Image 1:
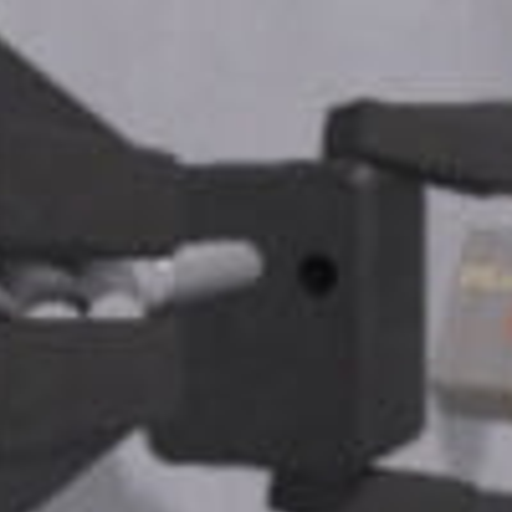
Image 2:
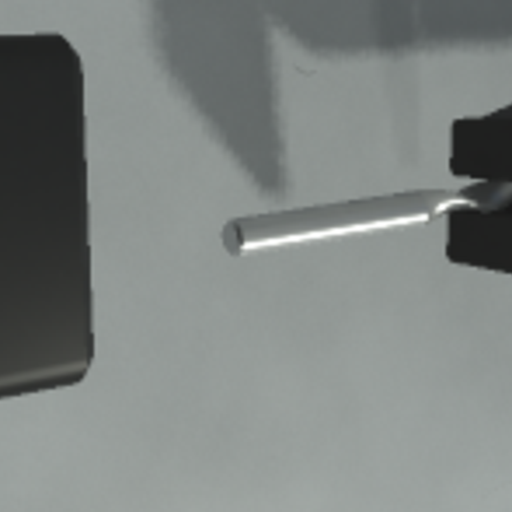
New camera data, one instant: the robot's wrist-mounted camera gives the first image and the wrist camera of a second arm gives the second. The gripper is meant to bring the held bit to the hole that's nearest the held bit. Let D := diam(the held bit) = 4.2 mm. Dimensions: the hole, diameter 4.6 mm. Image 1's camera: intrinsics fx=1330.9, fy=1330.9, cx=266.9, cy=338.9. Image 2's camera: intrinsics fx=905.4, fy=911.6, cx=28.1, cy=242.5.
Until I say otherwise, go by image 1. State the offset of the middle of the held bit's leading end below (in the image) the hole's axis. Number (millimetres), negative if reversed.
-1

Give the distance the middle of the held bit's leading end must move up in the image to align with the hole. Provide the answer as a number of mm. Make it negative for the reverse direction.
-1

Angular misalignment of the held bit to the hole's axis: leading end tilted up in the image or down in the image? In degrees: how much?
Up, 2°

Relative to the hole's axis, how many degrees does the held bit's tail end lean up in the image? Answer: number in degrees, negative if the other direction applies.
-2

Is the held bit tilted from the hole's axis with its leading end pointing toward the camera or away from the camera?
Away

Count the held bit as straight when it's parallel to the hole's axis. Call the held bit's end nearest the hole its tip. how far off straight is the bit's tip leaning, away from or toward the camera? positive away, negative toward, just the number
+5°

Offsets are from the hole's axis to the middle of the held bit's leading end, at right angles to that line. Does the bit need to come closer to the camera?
Yes.

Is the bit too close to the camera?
No.

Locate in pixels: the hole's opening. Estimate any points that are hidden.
(317, 274)

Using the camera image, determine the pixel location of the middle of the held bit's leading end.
(239, 265)

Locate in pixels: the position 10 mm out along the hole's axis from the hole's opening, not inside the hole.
(285, 275)

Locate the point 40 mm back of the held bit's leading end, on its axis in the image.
(61, 287)

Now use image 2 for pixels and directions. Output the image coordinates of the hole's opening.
(69, 253)

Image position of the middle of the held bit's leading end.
(229, 238)

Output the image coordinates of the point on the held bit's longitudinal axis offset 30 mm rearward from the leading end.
(453, 202)

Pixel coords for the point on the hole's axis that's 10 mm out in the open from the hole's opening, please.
(156, 241)

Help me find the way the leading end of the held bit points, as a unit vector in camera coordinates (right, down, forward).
[-0.95, 0.14, -0.29]

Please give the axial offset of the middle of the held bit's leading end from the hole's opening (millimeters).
20 mm

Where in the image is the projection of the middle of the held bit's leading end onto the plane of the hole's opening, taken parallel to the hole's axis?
(65, 261)

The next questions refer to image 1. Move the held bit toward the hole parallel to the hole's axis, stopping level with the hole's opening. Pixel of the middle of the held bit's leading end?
(307, 265)

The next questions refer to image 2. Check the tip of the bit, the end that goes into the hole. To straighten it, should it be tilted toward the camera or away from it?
Toward the camera

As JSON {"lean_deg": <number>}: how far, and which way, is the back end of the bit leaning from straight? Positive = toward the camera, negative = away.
{"lean_deg": 5}

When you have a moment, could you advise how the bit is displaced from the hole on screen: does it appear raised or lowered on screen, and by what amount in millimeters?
Lowered, 1 mm

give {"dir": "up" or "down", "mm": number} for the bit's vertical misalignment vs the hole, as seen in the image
{"dir": "down", "mm": 1}
